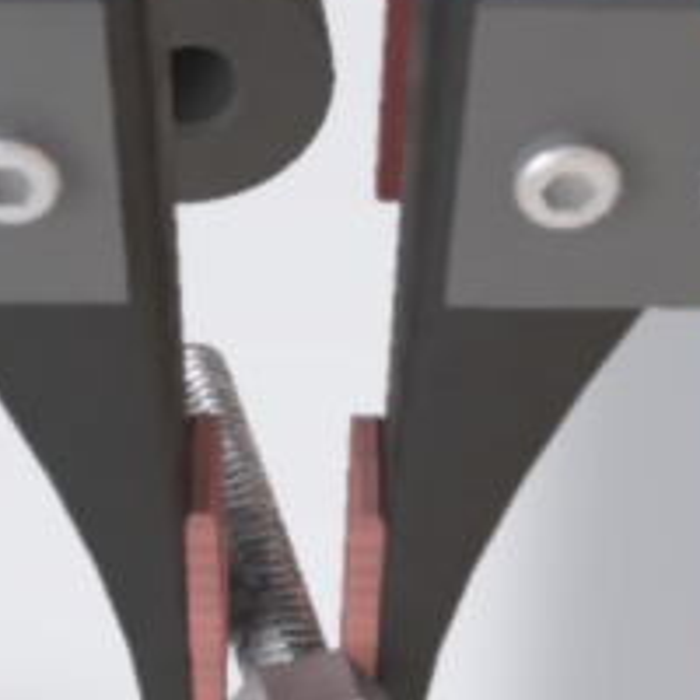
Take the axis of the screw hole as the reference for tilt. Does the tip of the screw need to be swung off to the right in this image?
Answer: Yes.

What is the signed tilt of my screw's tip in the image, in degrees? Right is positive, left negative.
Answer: -9.1°

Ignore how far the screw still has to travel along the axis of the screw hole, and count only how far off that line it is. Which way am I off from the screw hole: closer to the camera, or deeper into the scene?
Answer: Deeper into the scene.

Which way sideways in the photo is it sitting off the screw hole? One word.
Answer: left

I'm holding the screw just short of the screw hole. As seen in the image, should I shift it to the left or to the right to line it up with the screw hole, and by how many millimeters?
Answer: To the right, 2.7 mm

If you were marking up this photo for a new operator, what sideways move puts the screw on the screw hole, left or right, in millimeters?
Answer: Right, 2.7 mm
